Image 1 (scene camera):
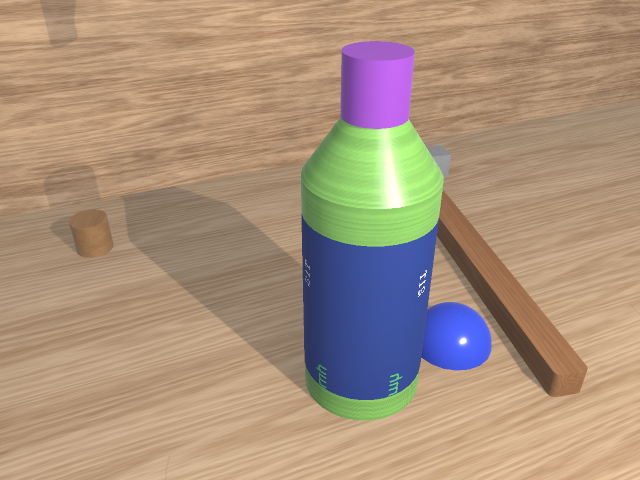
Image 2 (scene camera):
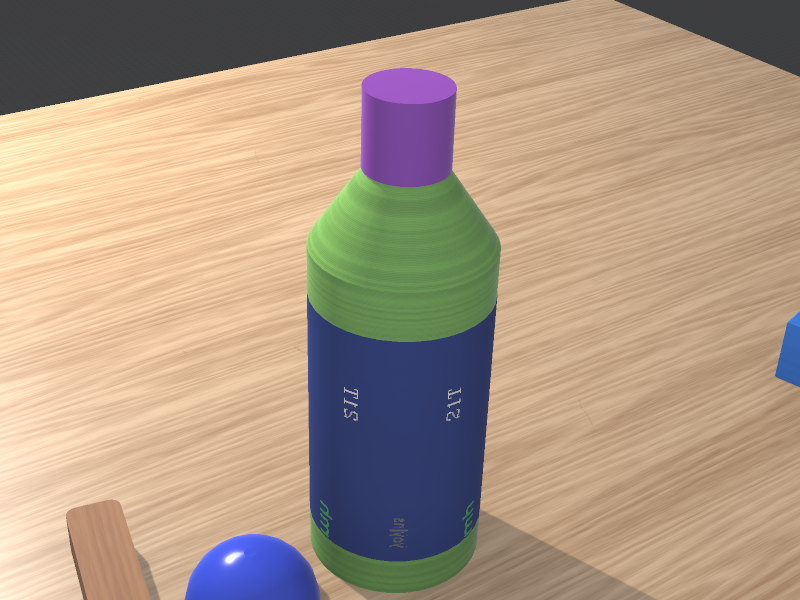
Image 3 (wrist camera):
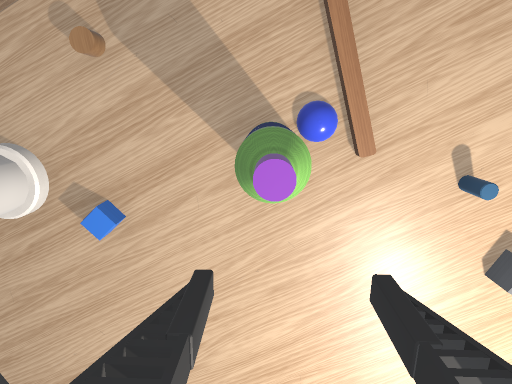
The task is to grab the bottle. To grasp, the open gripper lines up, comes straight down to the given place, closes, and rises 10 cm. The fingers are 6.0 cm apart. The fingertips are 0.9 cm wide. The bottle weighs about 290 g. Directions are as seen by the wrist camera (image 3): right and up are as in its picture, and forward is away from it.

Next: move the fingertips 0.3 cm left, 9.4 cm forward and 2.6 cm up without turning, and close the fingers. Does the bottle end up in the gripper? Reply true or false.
false
